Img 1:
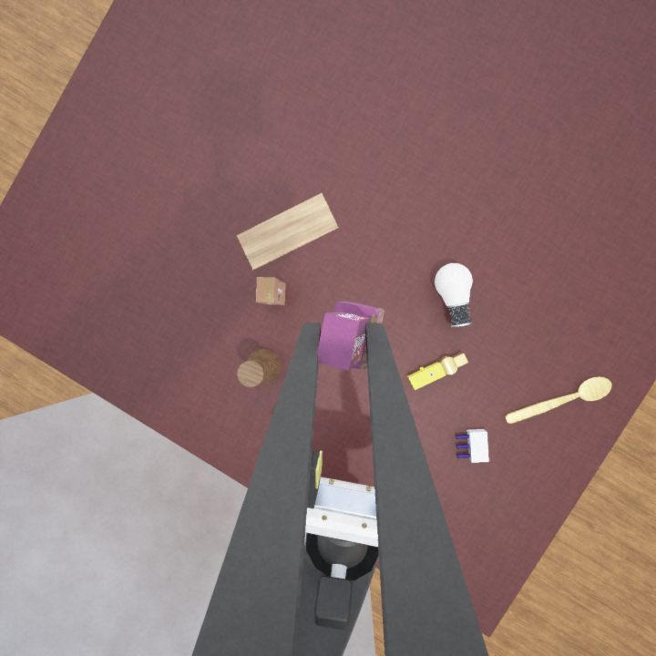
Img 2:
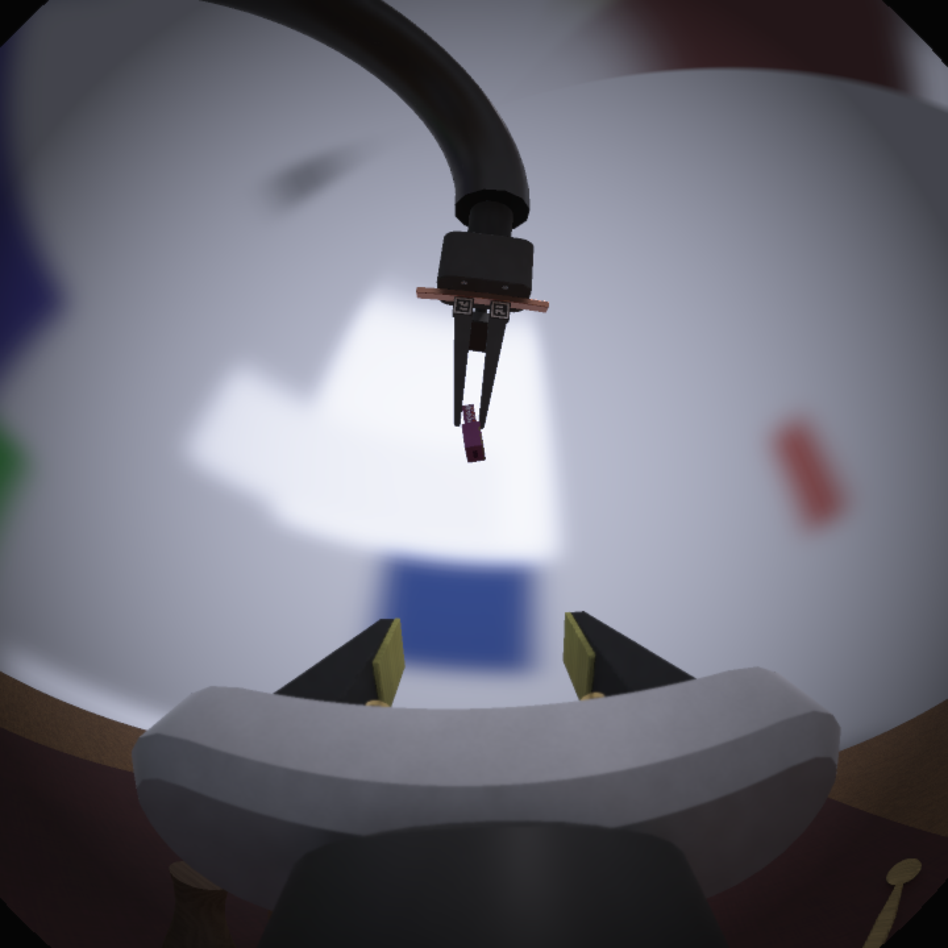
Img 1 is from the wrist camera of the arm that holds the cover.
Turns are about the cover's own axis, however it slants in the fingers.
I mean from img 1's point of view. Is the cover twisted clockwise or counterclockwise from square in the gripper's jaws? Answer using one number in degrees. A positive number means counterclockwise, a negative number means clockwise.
-12
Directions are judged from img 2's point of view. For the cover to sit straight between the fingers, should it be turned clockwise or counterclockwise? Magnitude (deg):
clockwise, 12°
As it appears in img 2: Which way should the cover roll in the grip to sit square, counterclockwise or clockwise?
clockwise
